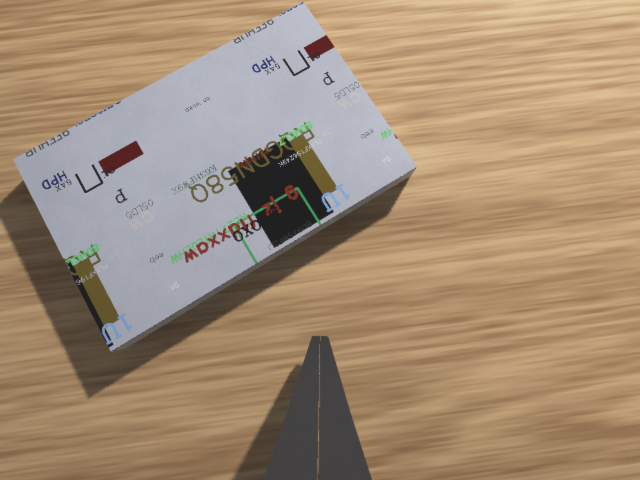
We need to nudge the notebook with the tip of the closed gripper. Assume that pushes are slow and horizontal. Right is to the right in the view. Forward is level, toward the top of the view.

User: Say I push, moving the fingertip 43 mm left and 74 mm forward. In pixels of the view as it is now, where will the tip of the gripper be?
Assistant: (228, 175)

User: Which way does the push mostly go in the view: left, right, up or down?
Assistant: up

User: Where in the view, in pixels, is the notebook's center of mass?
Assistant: (218, 167)

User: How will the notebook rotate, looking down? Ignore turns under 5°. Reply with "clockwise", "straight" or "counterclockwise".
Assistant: straight
